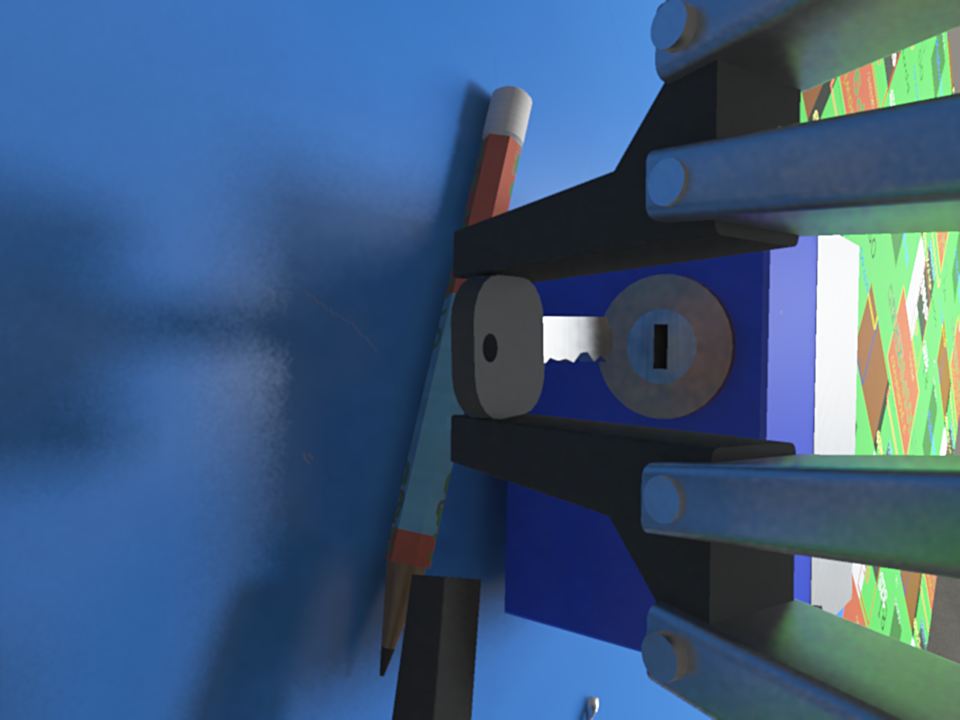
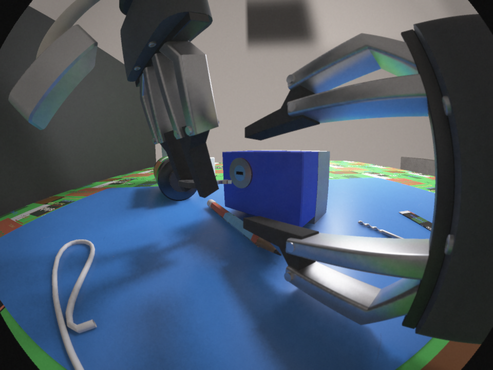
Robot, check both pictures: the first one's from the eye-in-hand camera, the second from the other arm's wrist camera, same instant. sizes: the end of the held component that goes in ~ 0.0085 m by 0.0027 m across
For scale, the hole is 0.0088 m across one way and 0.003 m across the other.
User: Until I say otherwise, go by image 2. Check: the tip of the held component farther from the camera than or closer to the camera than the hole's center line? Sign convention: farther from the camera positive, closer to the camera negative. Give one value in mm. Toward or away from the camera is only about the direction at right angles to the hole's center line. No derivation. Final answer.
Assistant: 2.2
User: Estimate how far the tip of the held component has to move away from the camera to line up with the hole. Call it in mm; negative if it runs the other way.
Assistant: -2.2
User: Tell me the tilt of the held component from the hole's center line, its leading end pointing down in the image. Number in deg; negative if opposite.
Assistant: 6
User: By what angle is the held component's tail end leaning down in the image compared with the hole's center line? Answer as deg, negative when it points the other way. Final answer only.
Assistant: -6
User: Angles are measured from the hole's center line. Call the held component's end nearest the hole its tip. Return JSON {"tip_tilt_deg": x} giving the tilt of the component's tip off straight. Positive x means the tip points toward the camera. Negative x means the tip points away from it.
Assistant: {"tip_tilt_deg": -5}
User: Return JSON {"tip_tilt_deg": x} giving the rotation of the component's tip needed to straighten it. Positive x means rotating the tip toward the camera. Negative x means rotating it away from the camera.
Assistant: {"tip_tilt_deg": 5}
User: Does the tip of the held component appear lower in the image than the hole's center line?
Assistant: Yes
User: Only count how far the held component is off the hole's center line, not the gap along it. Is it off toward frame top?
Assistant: No
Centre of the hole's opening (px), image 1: (660, 346)
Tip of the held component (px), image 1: (606, 340)
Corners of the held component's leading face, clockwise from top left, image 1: (599, 333), (612, 333), (612, 346), (599, 346)
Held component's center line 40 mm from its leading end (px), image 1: (497, 346)
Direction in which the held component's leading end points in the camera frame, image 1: [0.53, -0.05, 0.85]
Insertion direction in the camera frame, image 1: [0.63, 0.01, 0.78]
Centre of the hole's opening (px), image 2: (239, 173)
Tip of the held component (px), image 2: (230, 181)
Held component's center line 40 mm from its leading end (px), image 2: (192, 183)
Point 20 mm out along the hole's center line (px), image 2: (222, 176)
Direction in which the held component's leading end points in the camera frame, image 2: [0.61, -0.04, 0.79]
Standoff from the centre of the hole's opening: 10.5 mm
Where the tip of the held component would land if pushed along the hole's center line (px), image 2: (239, 179)
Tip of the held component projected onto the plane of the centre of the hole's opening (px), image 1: (632, 341)
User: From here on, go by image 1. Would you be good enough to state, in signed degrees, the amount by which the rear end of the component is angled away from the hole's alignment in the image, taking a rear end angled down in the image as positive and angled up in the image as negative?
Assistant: +3°
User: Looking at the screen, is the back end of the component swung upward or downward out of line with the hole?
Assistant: downward
